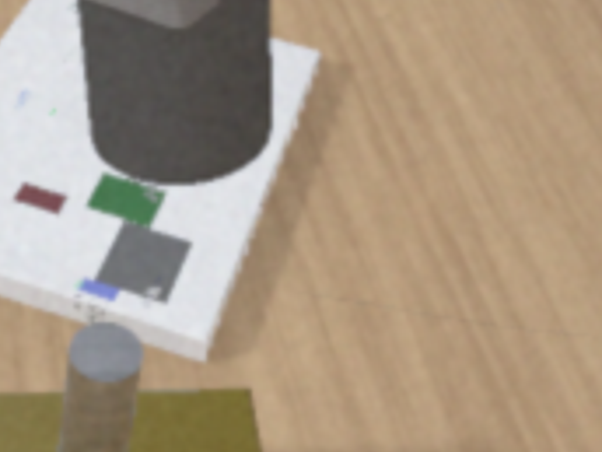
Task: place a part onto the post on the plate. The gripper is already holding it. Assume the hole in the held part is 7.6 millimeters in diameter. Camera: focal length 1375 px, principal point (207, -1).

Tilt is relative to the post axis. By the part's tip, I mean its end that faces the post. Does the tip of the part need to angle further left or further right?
Further left
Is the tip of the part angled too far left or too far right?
Too far right
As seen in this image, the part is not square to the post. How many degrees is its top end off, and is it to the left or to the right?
9 degrees, to the left
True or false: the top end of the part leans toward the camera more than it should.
False
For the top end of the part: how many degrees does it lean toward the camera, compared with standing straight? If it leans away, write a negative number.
-4°
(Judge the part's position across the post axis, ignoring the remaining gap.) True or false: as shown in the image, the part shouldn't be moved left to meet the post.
False
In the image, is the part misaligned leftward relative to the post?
No
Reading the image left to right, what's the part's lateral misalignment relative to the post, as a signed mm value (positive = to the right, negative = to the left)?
+4 mm
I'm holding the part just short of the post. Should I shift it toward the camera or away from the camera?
I should shift it away from the camera.
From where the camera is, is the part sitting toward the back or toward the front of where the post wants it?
front
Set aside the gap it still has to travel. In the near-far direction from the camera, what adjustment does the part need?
Move it farther from the camera.
